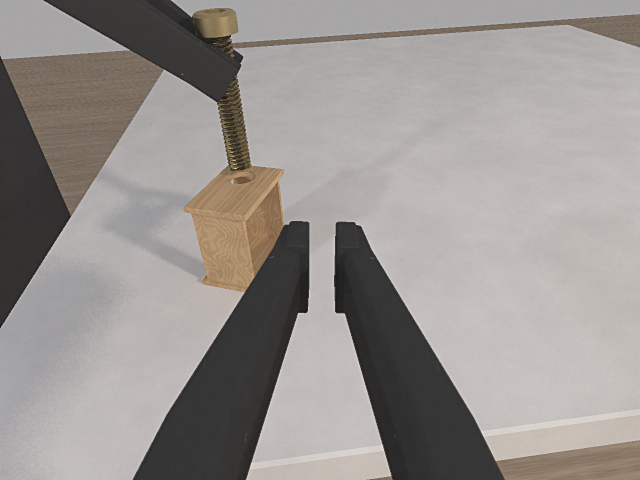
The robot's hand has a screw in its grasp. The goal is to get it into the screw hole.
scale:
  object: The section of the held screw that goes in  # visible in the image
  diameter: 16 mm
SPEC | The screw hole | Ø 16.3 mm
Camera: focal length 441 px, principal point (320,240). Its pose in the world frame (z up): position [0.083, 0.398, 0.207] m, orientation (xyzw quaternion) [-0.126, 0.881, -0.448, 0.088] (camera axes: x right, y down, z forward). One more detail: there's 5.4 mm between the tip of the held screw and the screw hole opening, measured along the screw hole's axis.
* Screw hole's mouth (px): (241,177)
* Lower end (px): (240,167)
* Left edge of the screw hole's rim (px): (229,178)
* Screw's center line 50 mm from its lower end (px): (228,96)
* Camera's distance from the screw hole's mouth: 31.7 cm
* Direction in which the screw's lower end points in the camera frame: [0.05, 0.81, 0.59]
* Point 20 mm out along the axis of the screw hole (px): (236,150)
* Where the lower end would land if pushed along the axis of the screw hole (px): (241,174)
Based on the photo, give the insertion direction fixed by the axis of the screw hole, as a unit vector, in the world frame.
[0.00, 0.00, -1.00]
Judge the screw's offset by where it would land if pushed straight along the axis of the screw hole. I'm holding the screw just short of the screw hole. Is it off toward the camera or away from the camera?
It's off away from the camera.
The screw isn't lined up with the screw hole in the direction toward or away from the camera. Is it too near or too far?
Too far
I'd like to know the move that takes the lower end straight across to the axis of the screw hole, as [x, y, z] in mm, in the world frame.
[-1.4, 3.2, 0.0]
